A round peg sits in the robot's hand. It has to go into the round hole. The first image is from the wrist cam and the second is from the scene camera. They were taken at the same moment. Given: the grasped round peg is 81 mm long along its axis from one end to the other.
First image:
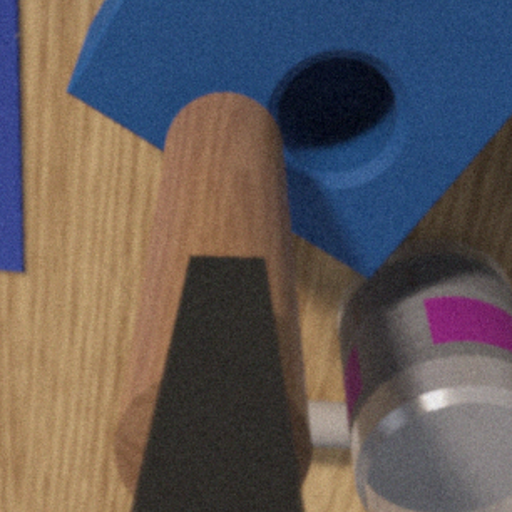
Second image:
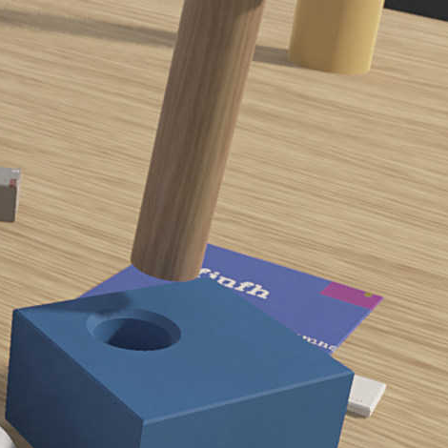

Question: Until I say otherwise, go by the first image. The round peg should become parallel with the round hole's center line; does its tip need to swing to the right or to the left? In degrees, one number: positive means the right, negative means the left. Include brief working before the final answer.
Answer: Tip at [224, 151]
30 mm back along its center line: [221, 229]
If it were straight, that would be at [219, 247]
The difference has a component of 3.3 px to the right
At about 7.6 px/mm, that's 3.3 / 7.6 = 0.4 mm
Its tail end leans asin(0.4 / 30) = 1° that way, so its tip points to the left
Answer: 1
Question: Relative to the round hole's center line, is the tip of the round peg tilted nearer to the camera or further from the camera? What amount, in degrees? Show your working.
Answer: If it were straight, the round peg would be seen about 24° from end-on
It's seen about 19° from end-on
Its tail end leans 24 - 19 = 5° nearer to the camera, so its tip points further from the camera
Answer: Further, 5 deg
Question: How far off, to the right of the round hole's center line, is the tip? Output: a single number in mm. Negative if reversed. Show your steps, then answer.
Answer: Tip at [224, 151], round hole at [337, 122]
Gap along the axis ≈ 10.6 mm
Pushed straight in, it lands at [225, 123]
Its miss has a component of 112.0 px to the left
Scale that way ≈ 6.23 px/mm
Offset = 112.0 / 6.23 = 18.0 mm
Answer: -18.0
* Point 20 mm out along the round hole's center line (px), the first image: [346, 176]
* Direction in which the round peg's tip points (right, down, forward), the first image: [0.02, -0.56, 0.83]
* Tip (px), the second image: [165, 264]
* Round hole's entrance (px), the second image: [133, 328]
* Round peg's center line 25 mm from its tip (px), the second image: [185, 173]
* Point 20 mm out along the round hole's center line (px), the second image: [143, 253]
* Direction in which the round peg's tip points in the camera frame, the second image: [-0.20, 0.86, 0.48]
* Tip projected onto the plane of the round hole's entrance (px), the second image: [159, 302]
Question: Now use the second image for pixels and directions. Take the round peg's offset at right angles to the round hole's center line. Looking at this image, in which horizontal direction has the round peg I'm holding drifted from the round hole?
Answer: To the right.
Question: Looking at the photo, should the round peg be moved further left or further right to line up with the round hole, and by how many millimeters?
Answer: Further left, 5.6 mm
